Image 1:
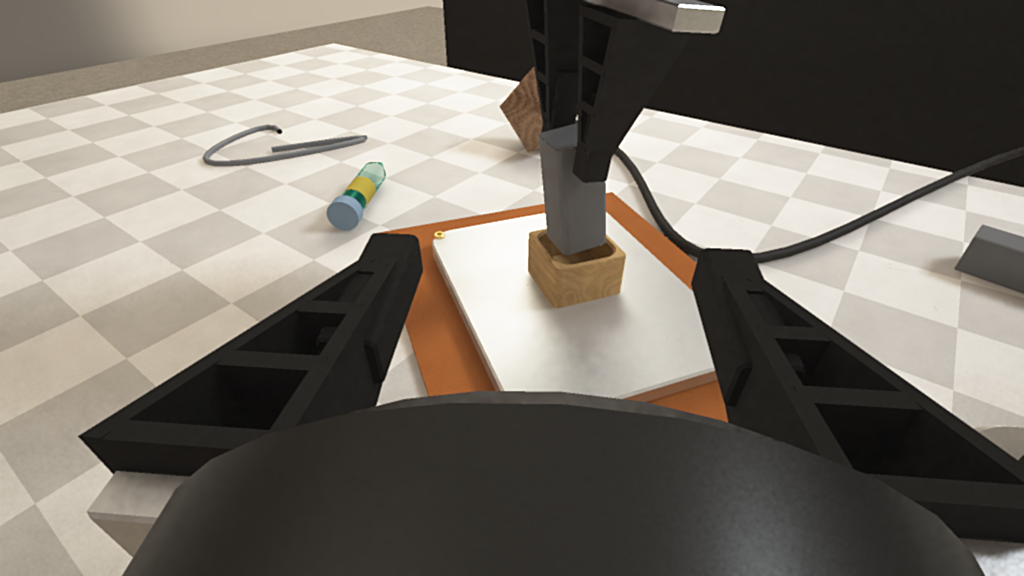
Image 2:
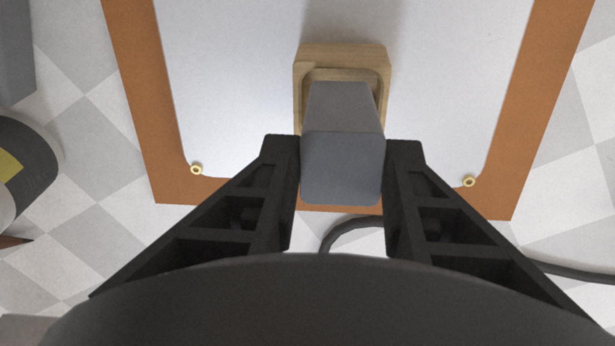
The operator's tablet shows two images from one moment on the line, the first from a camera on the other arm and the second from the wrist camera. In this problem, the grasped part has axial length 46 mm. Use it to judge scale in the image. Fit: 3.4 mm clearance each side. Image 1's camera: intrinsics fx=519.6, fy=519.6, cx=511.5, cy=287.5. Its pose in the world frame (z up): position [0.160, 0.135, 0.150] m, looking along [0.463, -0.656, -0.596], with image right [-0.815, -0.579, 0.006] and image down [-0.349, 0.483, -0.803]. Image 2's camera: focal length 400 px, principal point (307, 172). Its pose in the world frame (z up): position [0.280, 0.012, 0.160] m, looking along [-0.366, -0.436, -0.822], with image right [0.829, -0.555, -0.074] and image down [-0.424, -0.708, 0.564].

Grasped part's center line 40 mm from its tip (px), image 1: (571, 151)
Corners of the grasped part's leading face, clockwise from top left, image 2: (310, 79), (370, 81), (366, 137), (309, 136)
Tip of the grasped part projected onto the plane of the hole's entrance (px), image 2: (339, 106)
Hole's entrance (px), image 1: (575, 243)
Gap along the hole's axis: 2 mm
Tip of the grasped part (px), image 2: (339, 109)
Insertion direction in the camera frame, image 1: [-0.01, 0.80, 0.60]
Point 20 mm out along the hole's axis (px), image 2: (339, 135)
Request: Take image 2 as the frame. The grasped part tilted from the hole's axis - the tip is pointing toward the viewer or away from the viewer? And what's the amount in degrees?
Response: Away, 7.0°
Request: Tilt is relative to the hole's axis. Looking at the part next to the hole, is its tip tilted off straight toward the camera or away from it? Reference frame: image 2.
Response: Its tip is tilted off away from the camera.
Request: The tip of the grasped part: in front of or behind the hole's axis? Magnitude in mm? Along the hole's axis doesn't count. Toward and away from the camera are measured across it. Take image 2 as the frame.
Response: 0 mm
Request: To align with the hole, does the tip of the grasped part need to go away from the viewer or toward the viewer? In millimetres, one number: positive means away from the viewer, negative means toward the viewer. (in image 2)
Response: 0
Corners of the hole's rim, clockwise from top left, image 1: (535, 233), (589, 223), (619, 253), (560, 265)
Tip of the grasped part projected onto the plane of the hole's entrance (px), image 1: (575, 243)
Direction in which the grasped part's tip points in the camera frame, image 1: [0.11, 0.78, 0.62]
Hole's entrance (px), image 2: (339, 107)
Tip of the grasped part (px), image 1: (575, 238)
